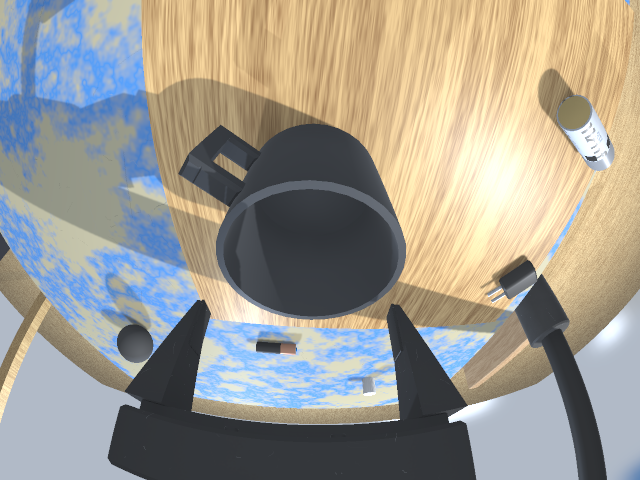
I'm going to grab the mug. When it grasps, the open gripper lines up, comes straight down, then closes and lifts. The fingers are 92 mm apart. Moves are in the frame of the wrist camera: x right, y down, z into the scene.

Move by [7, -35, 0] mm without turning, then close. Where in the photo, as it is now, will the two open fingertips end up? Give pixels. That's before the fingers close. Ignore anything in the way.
[217, 238] and [402, 240]

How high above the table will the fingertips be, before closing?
61 mm

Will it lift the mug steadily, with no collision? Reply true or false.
true

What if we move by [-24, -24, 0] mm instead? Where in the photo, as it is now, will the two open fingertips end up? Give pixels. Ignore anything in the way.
[166, 258] and [340, 263]

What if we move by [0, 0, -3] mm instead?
[205, 307] and [389, 311]

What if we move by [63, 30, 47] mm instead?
[328, 335] and [450, 327]

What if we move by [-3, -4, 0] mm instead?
[203, 299] and [384, 303]

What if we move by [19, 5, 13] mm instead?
[248, 311] and [413, 311]

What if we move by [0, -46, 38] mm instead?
[230, 221] and [374, 222]

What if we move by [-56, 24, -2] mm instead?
[130, 336] and [277, 356]

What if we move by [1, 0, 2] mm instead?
[210, 305] and [389, 309]
